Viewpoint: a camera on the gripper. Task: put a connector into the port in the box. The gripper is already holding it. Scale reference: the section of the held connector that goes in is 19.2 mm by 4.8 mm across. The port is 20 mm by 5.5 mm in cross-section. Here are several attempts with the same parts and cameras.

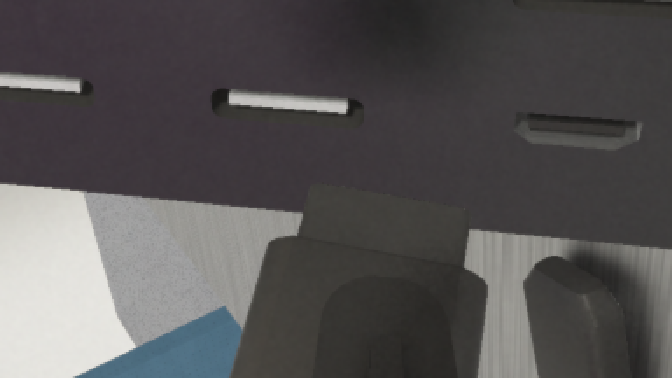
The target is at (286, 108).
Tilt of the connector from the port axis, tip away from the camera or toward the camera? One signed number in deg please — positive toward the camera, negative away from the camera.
3
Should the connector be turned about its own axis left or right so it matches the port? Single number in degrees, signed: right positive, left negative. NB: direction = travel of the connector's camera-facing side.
-1
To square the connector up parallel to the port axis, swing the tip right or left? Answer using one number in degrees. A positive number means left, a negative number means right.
5
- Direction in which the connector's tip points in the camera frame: [0.28, -0.71, 0.64]

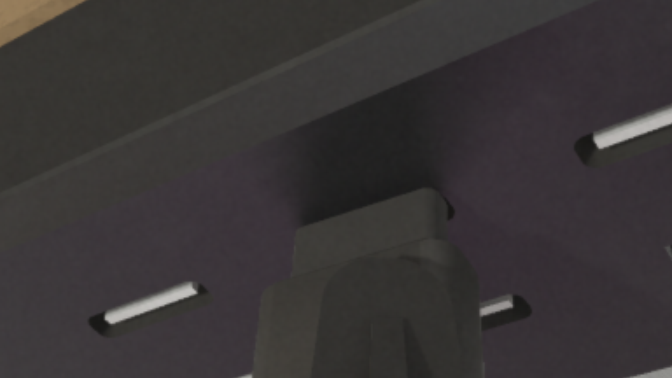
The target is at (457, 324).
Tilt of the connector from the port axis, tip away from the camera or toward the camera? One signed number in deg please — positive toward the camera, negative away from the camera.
1
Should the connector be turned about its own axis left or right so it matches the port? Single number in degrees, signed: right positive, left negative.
-2
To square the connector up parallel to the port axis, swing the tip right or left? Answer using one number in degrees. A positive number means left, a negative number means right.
1
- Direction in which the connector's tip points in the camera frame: [0.15, -0.67, 0.73]

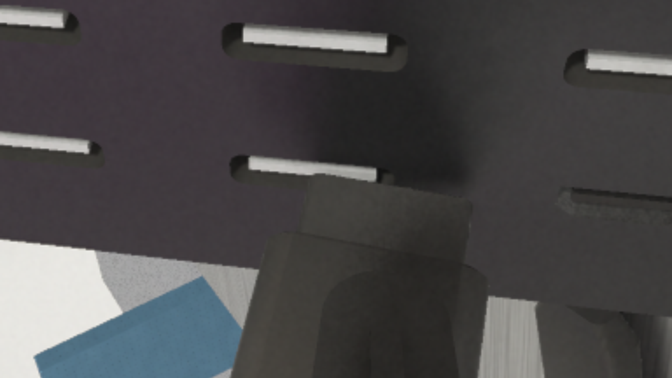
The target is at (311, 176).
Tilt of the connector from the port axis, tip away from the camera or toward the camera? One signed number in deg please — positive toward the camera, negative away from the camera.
6
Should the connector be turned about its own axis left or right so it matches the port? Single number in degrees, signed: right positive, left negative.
0
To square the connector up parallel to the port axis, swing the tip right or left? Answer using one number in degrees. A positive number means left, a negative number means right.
5
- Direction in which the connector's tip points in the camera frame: [0.27, -0.77, 0.58]

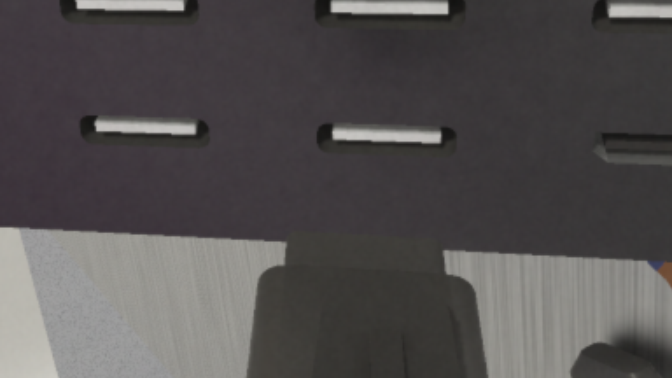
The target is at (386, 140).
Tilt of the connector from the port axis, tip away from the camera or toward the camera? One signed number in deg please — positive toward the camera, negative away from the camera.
-5
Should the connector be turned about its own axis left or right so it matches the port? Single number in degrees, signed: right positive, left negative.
-2
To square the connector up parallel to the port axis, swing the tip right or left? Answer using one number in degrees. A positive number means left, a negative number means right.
-2
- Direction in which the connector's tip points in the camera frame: [0.13, -0.48, 0.87]

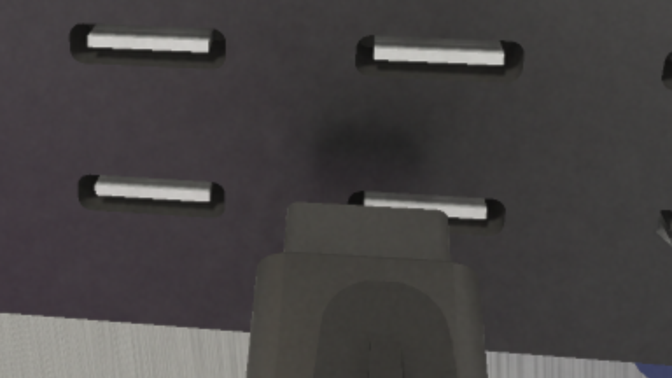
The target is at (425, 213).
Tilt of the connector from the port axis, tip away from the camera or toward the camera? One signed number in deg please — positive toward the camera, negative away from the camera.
18
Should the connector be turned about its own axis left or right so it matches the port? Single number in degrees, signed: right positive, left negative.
0
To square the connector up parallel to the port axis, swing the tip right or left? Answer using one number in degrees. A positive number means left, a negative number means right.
1
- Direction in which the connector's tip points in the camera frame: [0.13, -0.66, 0.74]

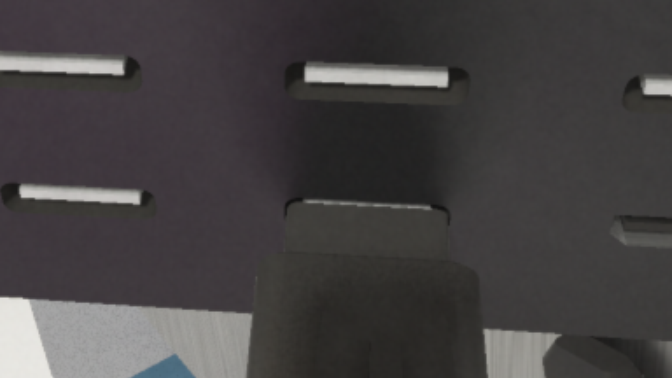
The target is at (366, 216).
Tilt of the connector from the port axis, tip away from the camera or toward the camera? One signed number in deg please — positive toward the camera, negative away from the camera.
0
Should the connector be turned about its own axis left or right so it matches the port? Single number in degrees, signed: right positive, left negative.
0
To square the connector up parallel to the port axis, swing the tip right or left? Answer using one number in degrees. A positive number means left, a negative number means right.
0
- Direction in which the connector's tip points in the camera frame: [0.13, -0.66, 0.74]
